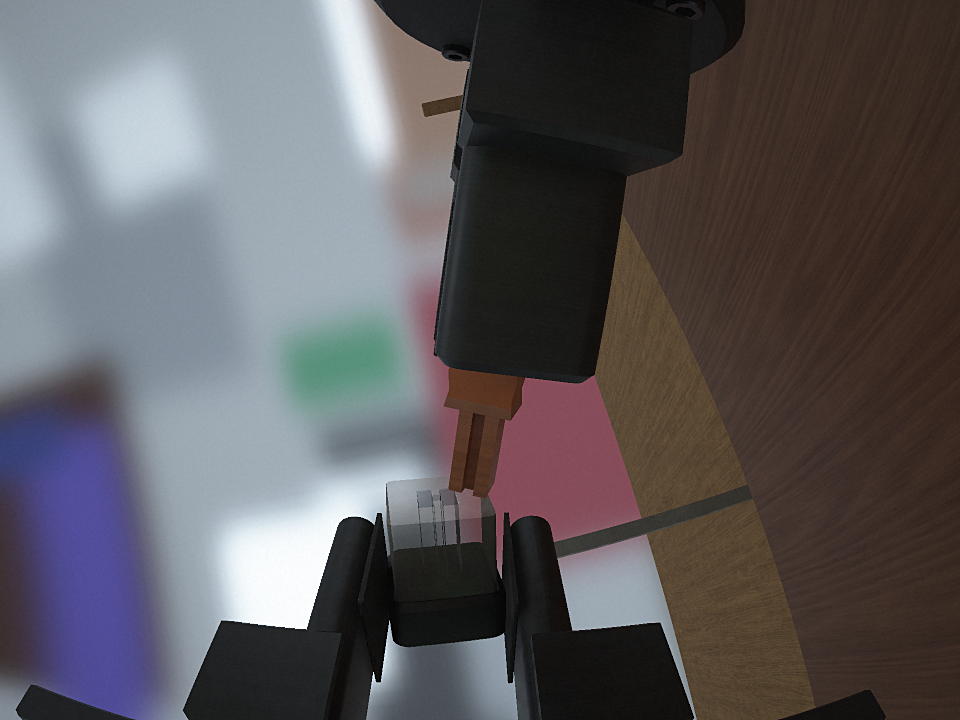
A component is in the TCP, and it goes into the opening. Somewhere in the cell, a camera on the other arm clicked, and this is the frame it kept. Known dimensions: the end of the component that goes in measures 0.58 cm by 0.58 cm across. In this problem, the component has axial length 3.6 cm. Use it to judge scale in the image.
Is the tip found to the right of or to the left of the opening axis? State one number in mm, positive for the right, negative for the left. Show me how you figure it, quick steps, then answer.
Tip at (471, 487), opening at (437, 497)
Gap along the axis ≈ 3.2 mm
Pushed straight in, it lands at (472, 505)
Its miss has a component of 34.9 px to the right
Scale that way ≈ 6.3 px/mm
Offset = 34.9 / 6.3 = 5.5 mm
Answer: 5.5
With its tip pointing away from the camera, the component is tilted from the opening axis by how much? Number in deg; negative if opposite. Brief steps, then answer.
Tip at (471, 487)
10 mm back along its center line: (481, 426)
If it were straight, that would be at (469, 425)
The difference has a component of 0.4 px nearer to the camera
At about 2.15 px/mm, that's 0.4 / 2.15 = 0.2 mm
Its back end leans asin(0.2 / 10) = 1° that way, so its tip points further from the camera
Answer: 1
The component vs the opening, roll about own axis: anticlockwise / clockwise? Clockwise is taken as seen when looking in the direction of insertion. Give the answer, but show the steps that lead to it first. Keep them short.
Across its tip, its midline runs from (453, 482) to (489, 491)
Matched to the opening, that would run from (452, 486) to (490, 488)
So it's rolled about 24° clockwise
Answer: Clockwise
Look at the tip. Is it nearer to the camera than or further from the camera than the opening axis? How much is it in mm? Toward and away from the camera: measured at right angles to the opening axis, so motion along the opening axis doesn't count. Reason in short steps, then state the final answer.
Tip at (471, 487), opening at (437, 497)
Gap along the axis ≈ 3.2 mm
Pushed straight in, it lands at (472, 505)
Its miss has a component of 10.2 px nearer to the camera
Scale that way ≈ 2.77 px/mm
Offset = 10.2 / 2.77 = 3.7 mm
Answer: 3.7 mm nearer
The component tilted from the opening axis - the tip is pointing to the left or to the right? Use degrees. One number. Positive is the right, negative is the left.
-10
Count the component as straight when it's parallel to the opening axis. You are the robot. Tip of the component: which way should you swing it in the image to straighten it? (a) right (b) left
a
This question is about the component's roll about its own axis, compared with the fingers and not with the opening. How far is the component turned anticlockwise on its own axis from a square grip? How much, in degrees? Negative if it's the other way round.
-19
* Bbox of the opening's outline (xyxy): [417, 488, 457, 507]
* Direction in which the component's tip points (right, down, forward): [-0.14, 0.97, 0.21]
